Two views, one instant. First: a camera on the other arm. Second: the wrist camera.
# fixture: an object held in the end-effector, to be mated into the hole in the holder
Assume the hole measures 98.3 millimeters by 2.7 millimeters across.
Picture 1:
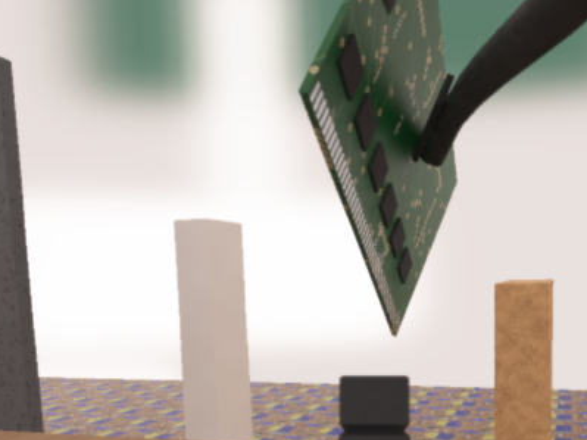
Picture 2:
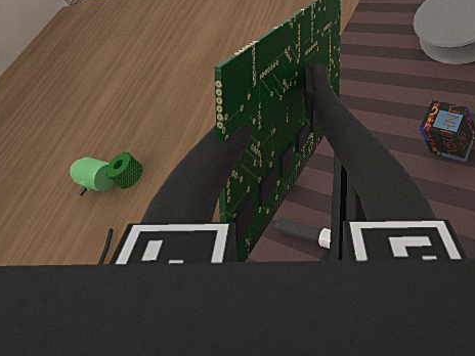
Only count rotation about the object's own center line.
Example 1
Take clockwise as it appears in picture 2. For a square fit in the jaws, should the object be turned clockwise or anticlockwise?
anticlockwise

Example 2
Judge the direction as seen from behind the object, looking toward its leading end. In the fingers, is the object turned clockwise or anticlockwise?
clockwise

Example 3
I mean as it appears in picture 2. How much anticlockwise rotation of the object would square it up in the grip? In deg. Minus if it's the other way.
21

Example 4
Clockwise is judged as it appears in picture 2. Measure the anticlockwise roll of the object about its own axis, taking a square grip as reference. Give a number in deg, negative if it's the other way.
-21
